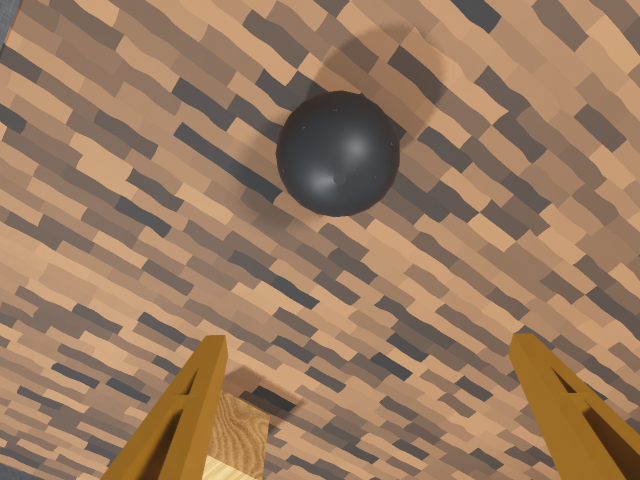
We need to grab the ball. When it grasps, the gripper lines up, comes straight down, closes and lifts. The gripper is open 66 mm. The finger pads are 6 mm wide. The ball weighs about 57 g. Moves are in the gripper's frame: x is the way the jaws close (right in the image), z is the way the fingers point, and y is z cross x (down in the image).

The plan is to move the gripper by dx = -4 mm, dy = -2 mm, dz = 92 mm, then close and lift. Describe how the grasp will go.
The fingers miss it, and close on air.

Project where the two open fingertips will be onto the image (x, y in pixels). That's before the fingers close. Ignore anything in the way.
[257, 184] and [422, 183]

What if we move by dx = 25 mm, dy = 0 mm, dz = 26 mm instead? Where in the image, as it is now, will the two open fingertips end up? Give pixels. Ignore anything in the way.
[333, 281] and [568, 279]

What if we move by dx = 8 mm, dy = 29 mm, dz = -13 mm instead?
[263, 474] and [539, 473]

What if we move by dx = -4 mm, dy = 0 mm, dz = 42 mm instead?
[237, 253] and [450, 252]

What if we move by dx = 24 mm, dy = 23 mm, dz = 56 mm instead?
[326, 285] and [509, 283]

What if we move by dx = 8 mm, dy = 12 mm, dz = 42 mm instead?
[277, 282] and [481, 281]

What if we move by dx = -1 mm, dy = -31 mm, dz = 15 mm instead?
[220, 198] and [509, 196]
